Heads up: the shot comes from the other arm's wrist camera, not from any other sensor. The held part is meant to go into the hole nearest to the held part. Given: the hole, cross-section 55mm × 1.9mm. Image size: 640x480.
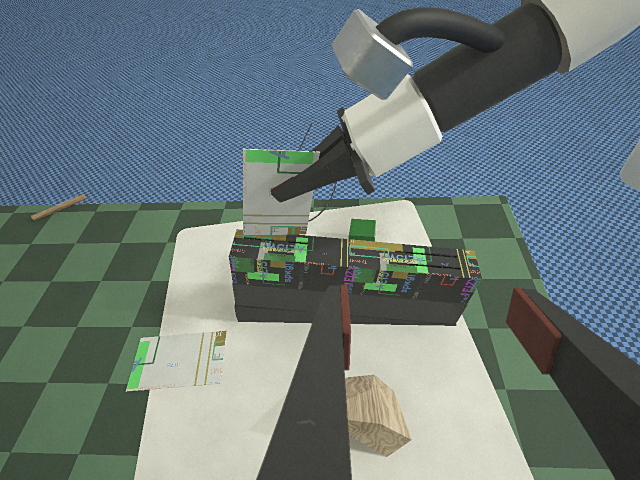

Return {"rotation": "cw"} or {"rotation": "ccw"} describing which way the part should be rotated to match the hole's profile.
{"rotation": "cw"}

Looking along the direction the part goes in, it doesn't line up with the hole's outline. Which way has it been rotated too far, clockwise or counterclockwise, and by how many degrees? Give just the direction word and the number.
counterclockwise 11

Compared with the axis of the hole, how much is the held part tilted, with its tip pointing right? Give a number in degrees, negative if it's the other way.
-4

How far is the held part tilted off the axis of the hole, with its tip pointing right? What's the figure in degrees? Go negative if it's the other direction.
-4

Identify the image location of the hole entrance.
[275, 240]

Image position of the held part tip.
[274, 234]

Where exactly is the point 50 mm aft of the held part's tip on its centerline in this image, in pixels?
[278, 189]

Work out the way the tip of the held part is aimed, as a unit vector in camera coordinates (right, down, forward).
[-0.14, 0.68, 0.72]

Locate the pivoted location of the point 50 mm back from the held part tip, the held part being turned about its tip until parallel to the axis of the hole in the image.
[274, 189]

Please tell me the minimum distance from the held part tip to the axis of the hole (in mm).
0.3 mm
